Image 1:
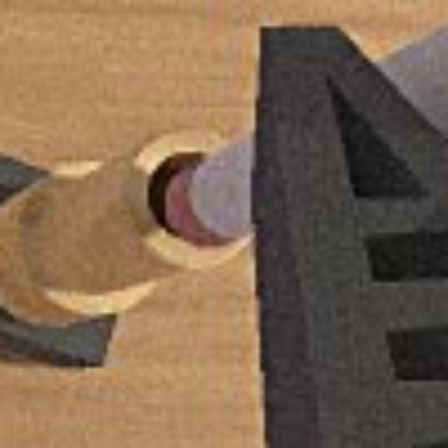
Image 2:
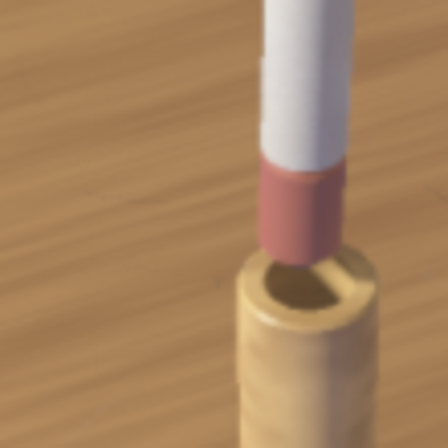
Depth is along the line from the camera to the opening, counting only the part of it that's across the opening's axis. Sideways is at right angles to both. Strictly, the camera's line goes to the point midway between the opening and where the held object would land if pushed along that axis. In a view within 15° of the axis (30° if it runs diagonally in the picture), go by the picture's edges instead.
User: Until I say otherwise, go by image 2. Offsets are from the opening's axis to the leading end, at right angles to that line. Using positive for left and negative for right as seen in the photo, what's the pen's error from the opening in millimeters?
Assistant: +0.8 mm
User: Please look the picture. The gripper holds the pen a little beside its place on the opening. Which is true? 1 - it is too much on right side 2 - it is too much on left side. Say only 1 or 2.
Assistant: 2
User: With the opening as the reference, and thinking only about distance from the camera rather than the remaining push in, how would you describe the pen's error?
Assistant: Further from the camera than the target
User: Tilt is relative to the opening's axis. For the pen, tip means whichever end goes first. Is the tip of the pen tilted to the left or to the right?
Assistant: The tip is tilted to the left.
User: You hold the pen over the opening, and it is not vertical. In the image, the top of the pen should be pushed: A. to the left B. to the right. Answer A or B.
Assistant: A
